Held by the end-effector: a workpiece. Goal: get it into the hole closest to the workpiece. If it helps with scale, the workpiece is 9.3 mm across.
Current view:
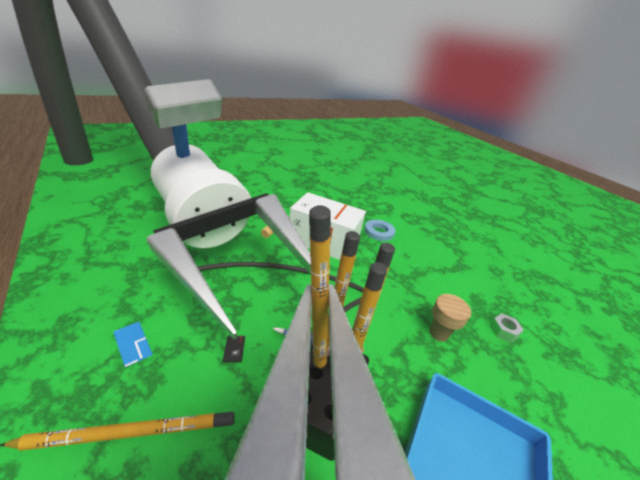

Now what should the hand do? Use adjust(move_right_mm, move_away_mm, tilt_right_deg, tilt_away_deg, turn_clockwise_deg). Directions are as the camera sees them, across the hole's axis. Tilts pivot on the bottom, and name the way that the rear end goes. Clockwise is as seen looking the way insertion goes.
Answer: adjust(-2.4, 3.3, 6, 9, 0)
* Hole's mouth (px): (315, 372)
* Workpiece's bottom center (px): (320, 368)
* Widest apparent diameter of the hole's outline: 14 px
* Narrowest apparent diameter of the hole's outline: 13 px
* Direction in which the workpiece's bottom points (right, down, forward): [0.00, 0.73, 0.69]
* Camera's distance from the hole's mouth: 26.0 cm
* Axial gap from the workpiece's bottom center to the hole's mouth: 11 mm
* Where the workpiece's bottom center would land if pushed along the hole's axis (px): (318, 376)
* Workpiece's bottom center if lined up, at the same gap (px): (317, 364)
